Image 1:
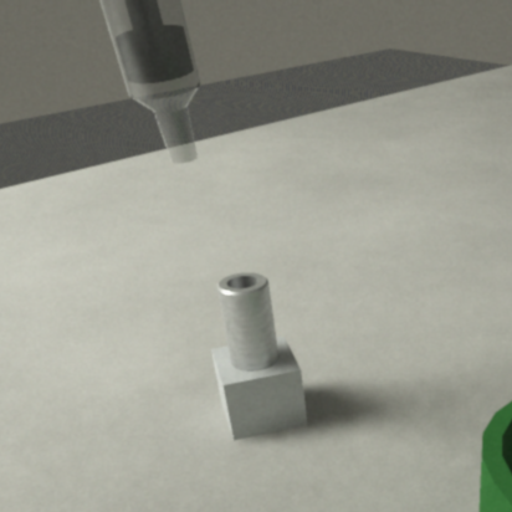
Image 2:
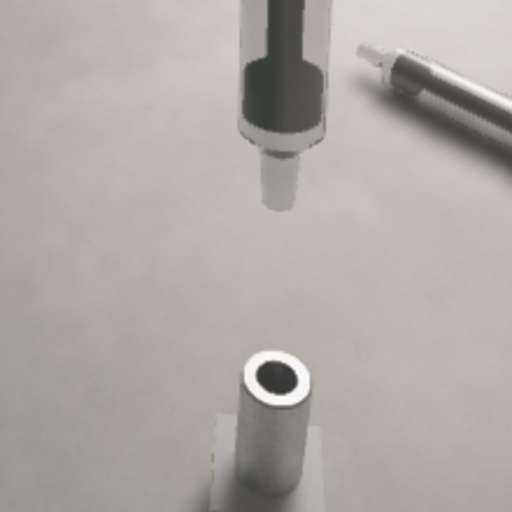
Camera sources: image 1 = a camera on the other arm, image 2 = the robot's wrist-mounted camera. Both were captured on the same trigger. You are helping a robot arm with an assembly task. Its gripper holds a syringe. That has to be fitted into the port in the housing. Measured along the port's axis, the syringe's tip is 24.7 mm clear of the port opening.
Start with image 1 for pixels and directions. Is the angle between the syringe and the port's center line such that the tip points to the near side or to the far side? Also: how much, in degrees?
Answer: Far side, 3°

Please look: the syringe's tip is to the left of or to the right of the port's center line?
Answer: Left

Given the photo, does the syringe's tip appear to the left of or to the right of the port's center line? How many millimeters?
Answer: Left, 6.5 mm

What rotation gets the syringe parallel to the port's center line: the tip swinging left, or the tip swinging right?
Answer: Left

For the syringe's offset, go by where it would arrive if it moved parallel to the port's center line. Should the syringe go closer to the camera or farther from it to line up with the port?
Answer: Farther

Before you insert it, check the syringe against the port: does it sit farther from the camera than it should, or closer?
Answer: Closer
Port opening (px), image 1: (242, 282)
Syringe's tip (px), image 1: (184, 158)
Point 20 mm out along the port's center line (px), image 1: (225, 178)
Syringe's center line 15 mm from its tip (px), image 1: (158, 64)
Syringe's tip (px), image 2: (278, 202)
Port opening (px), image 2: (276, 377)
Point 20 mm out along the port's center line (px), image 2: (288, 264)
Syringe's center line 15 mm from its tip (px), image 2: (282, 104)
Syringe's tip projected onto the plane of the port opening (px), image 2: (265, 339)
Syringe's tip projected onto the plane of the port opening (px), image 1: (209, 291)
